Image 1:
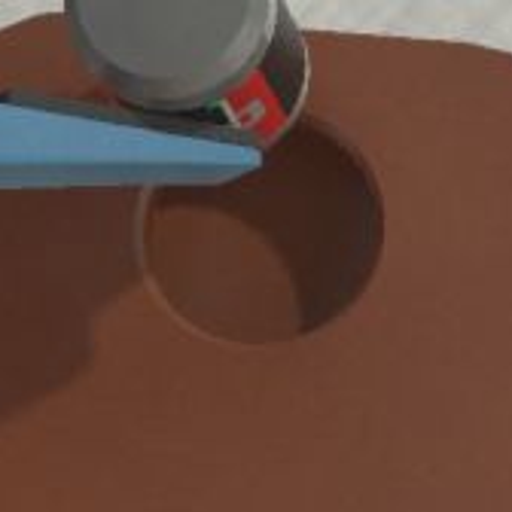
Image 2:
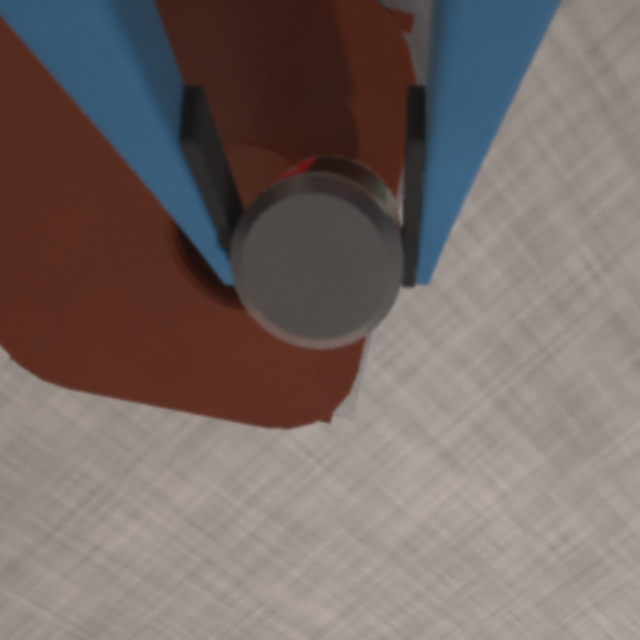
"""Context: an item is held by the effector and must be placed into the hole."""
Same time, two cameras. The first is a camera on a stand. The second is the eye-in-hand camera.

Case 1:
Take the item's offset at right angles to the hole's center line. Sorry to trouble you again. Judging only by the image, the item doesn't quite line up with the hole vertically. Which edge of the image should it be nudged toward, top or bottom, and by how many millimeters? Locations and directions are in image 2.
Bottom, 2.3 mm
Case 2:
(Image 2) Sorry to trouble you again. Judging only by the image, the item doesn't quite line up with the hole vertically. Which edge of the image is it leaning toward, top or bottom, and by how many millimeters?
Top, 2.3 mm
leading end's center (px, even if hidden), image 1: (214, 78)
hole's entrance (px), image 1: (259, 227)
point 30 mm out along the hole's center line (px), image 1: (214, 159)
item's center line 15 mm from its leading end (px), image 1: (191, 40)
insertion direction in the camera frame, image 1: [0.04, 0.15, 0.99]
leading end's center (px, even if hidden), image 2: (332, 227)
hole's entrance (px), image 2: (247, 229)
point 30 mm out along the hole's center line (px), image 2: (213, 266)
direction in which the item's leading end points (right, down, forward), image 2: [0.01, -0.45, 0.89]
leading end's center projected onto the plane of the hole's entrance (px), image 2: (335, 217)
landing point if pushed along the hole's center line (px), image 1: (228, 101)
